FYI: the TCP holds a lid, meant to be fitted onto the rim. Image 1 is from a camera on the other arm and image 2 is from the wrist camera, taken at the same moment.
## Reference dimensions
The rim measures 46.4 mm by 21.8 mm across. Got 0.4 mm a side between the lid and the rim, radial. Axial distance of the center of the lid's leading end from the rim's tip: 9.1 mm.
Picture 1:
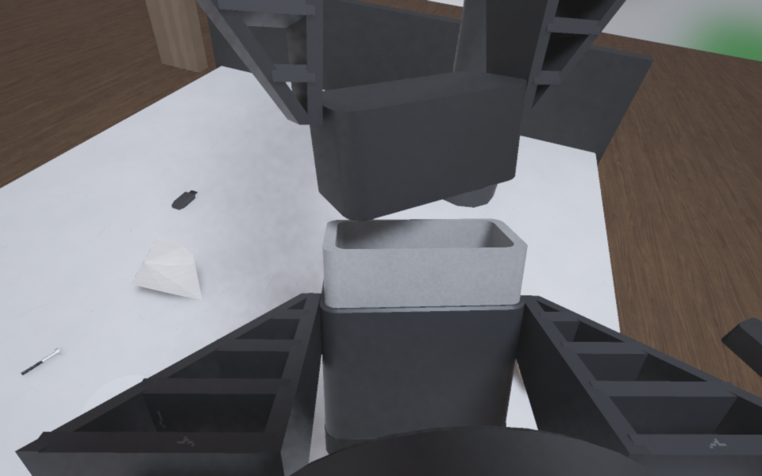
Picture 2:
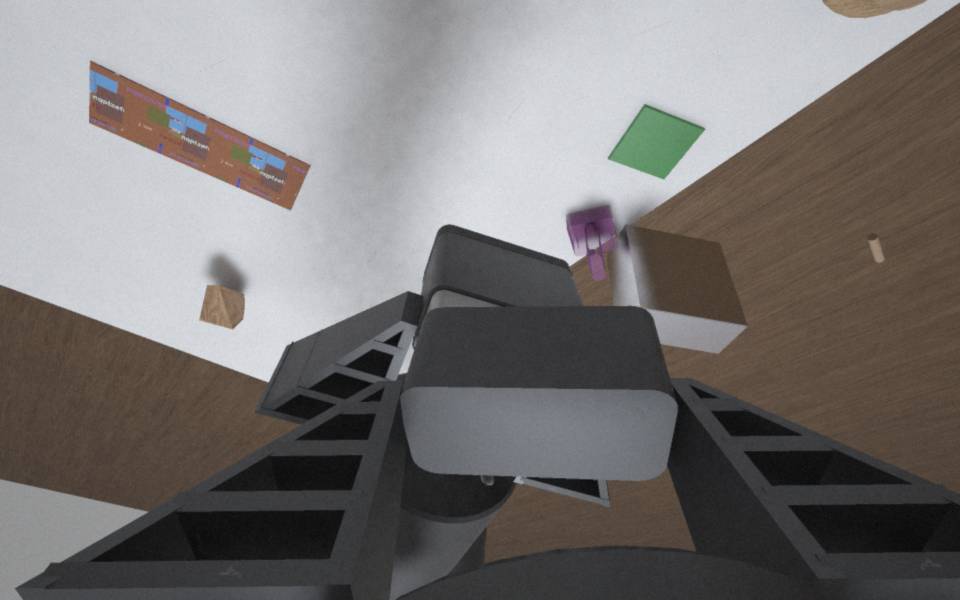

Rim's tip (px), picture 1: x=420, y=233
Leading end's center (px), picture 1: x=417, y=182
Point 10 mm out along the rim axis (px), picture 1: x=422, y=193
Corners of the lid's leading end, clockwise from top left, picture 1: x=313, y=187, x=464, y=152, x=523, y=177, x=351, y=226
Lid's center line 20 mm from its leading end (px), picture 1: x=417, y=106
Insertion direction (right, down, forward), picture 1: [-0.01, 0.94, 0.35]
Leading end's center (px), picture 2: x=535, y=350
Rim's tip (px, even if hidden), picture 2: x=507, y=373
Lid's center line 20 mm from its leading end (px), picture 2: x=534, y=418
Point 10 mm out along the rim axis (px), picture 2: x=509, y=399
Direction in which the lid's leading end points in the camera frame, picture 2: [0.11, -0.59, 0.80]
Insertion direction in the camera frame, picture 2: [-0.01, -0.48, 0.88]
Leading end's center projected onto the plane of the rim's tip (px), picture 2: x=531, y=329
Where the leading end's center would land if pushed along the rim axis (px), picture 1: x=416, y=214

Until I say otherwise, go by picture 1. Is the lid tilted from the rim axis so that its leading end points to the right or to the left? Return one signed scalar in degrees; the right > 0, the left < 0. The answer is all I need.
+3

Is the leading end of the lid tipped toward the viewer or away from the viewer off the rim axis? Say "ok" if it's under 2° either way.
Away

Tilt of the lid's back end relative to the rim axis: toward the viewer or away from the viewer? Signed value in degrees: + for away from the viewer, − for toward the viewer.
-9

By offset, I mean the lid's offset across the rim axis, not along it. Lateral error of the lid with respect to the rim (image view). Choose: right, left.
Left

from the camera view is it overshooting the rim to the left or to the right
to the left

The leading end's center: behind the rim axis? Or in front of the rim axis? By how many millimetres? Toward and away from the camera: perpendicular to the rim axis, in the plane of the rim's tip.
Behind, 14 mm

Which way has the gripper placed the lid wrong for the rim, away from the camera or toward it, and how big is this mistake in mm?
Away from the camera, 14 mm.

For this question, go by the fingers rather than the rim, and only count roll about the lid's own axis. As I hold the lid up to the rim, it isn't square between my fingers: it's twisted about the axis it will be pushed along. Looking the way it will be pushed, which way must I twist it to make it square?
Clockwise

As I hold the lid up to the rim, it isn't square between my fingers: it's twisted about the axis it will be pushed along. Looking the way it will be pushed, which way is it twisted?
Counterclockwise

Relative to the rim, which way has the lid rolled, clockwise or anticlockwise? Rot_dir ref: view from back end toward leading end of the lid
Anticlockwise
